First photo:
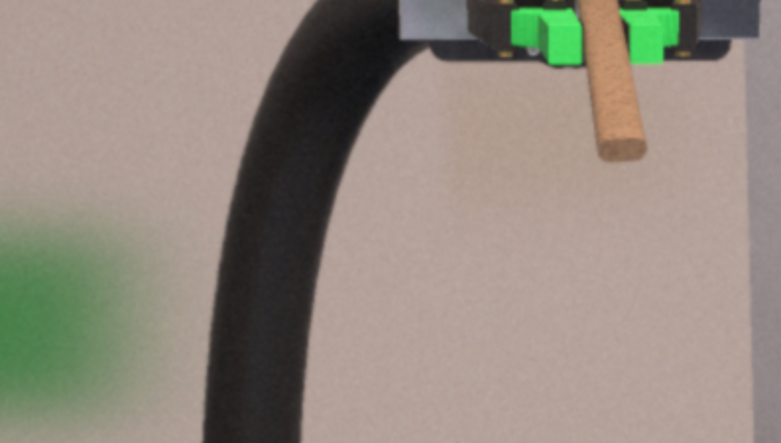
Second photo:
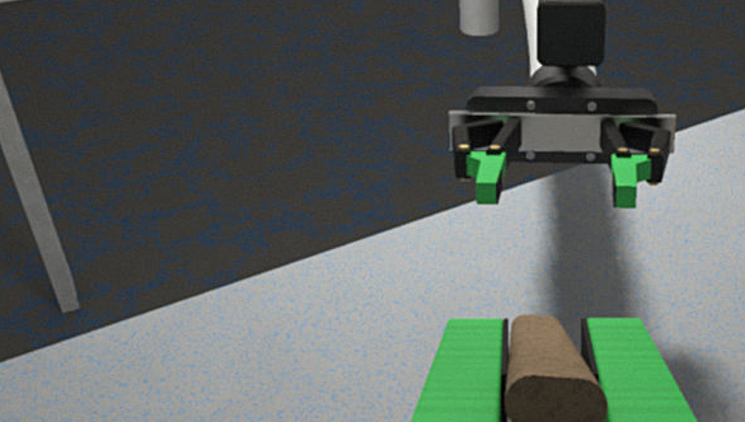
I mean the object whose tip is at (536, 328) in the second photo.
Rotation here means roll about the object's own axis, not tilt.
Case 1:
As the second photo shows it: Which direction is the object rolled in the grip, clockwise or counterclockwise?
clockwise
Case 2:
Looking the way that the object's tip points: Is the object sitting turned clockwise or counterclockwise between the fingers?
clockwise
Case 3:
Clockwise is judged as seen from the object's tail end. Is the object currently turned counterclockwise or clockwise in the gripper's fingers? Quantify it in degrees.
clockwise, 4.1°
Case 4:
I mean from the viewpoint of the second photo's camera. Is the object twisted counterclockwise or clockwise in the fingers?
clockwise
